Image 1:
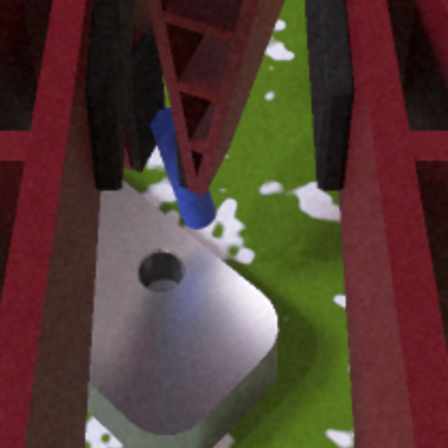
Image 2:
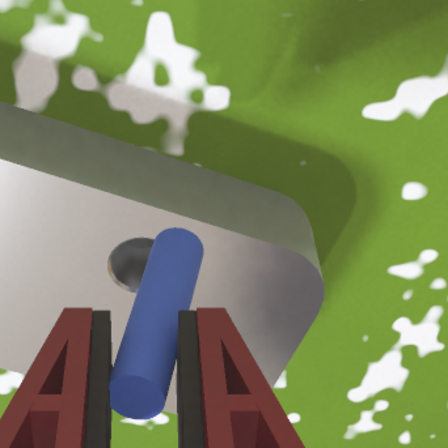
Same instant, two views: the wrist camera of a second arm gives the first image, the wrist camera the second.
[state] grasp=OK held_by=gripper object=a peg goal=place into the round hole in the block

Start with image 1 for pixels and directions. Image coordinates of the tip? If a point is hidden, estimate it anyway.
(199, 215)
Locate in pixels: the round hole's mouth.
(160, 270)
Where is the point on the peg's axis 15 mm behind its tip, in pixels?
(184, 169)
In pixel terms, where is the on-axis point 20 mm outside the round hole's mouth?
(155, 216)
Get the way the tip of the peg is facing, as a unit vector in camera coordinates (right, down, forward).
[0.20, 0.74, 0.65]
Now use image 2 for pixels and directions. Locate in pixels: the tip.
(178, 249)
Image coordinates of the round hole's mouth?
(141, 266)
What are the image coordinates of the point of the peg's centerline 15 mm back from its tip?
(158, 317)
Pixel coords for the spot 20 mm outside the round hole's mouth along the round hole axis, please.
(141, 352)
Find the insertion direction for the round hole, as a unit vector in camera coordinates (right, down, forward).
[0.00, -0.68, 0.73]
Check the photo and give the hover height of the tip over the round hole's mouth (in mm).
9.7
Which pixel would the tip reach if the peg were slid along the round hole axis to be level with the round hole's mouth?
(176, 210)
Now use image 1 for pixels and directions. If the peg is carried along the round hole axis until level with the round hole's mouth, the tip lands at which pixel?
(201, 241)
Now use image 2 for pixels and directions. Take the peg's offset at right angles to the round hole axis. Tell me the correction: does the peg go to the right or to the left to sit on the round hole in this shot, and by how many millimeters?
To the left, 5.3 millimeters
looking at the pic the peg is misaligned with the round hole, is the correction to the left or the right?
to the left
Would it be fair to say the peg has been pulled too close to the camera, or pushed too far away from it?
pulled
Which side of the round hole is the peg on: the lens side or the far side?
the lens side
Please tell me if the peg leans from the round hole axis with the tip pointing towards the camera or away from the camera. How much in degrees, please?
0.3° towards
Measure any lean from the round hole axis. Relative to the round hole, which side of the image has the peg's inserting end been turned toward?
Right
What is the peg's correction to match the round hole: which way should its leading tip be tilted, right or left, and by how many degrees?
Left, 11.0 degrees
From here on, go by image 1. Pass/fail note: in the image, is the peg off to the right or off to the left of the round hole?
Off to the right
